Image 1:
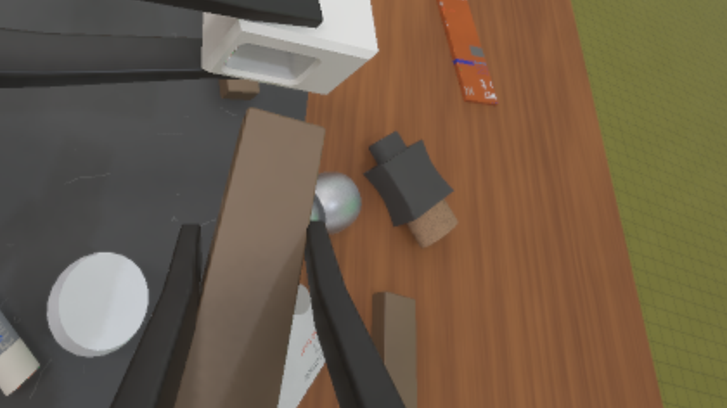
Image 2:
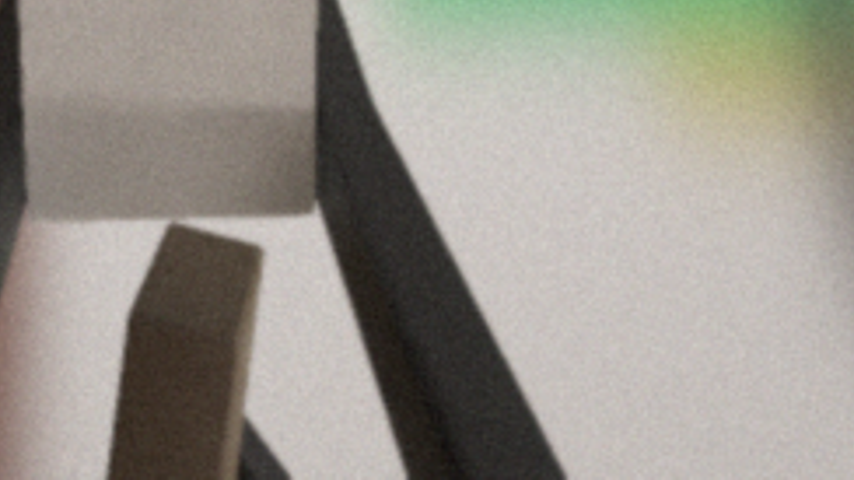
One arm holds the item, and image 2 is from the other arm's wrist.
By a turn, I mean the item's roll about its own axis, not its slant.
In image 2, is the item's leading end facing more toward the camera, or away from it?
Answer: toward
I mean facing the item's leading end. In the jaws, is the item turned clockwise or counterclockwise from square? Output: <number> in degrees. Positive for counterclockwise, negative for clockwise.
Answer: 10
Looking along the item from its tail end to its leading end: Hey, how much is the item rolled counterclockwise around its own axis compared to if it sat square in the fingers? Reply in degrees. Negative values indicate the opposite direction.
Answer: -10
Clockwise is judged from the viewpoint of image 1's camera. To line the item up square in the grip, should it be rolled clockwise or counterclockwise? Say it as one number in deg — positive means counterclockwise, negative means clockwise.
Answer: 10
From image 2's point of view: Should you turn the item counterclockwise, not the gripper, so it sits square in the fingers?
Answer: no
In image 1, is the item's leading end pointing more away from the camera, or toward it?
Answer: away
